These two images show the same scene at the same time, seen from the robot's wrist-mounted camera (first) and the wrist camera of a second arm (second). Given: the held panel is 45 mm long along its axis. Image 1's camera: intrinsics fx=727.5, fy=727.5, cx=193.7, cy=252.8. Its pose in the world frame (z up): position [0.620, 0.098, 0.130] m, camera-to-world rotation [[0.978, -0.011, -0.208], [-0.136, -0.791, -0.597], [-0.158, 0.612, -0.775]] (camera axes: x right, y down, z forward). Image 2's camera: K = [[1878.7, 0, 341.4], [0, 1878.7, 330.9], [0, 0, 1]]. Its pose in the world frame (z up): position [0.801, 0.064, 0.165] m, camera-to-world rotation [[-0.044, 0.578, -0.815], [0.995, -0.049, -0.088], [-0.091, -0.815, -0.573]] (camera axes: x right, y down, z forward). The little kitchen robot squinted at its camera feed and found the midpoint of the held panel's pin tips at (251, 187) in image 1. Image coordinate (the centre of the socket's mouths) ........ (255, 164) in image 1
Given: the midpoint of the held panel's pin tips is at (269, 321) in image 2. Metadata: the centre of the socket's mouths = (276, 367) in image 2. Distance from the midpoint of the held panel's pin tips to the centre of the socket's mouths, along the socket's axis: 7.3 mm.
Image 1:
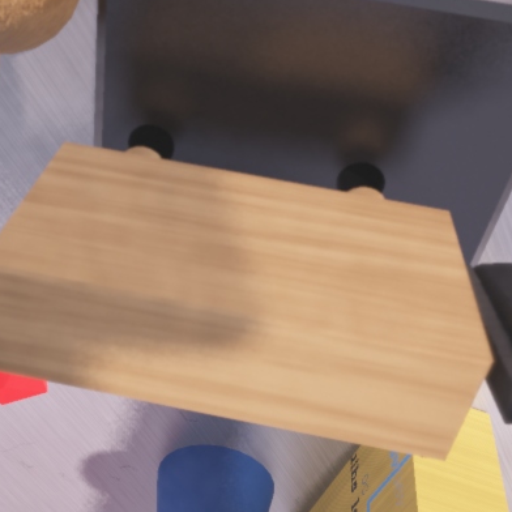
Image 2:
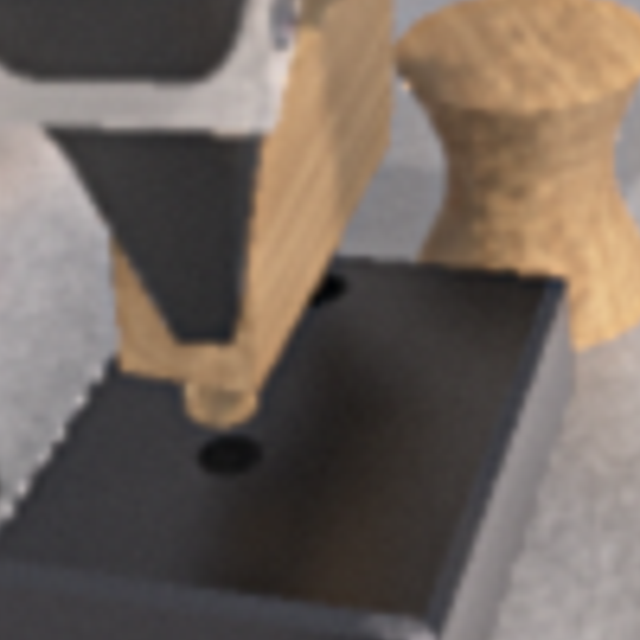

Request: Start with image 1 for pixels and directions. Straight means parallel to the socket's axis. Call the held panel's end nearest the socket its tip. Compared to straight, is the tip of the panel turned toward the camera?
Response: No

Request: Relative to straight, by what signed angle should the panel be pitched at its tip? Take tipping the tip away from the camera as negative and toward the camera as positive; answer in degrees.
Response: +5°

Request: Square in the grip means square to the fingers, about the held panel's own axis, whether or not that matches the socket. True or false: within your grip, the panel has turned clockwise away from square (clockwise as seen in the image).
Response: True

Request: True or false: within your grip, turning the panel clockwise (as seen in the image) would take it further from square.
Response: True

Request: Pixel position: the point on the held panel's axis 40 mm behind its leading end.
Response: (223, 341)

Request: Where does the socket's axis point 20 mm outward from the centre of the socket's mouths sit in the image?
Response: (242, 232)

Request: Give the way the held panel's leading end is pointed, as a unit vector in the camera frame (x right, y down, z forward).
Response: [0.15, -0.54, 0.83]

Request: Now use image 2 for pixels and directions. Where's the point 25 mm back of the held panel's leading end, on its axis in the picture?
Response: (264, 154)

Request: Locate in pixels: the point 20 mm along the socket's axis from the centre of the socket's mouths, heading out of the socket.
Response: (258, 237)

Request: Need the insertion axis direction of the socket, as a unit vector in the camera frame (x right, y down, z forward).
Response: [0.09, 0.81, 0.57]

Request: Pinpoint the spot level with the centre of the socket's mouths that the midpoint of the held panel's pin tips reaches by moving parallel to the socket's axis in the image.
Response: (276, 367)

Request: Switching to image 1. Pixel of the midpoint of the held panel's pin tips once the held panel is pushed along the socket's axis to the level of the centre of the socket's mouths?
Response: (255, 164)
